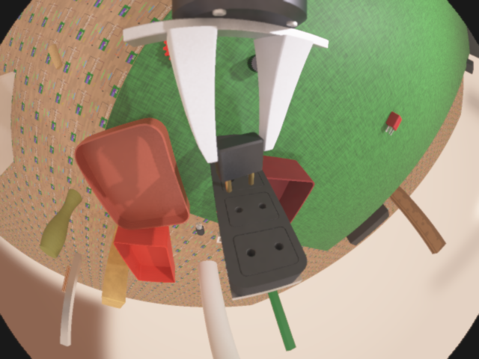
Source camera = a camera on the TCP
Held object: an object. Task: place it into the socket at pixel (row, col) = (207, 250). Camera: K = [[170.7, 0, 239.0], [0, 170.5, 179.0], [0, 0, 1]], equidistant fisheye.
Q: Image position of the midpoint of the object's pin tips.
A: (240, 187)
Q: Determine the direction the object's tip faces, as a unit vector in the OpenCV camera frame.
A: [0.04, 0.73, 0.68]
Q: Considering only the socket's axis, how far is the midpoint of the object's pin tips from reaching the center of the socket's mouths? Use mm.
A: 9.5 mm
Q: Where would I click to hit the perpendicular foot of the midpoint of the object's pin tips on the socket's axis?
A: (251, 199)
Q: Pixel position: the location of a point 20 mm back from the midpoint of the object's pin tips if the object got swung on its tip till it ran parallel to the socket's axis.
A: (240, 166)
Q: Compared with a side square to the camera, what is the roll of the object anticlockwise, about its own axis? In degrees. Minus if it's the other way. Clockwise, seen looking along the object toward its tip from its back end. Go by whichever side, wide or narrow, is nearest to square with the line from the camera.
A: 21
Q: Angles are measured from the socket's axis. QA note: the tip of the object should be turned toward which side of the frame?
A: Left
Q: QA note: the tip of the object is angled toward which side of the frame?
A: Right
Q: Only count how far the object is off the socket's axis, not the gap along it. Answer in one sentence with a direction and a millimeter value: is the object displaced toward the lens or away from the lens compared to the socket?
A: It is displaced 13.1 mm away from the lens.
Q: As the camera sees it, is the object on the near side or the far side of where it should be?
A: the far side
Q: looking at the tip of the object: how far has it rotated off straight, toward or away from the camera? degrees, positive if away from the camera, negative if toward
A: +4°
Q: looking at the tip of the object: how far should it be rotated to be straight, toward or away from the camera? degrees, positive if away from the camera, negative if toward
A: -4°
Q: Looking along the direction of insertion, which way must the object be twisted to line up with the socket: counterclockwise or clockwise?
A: clockwise
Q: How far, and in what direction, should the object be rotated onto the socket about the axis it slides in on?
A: 11 degrees clockwise
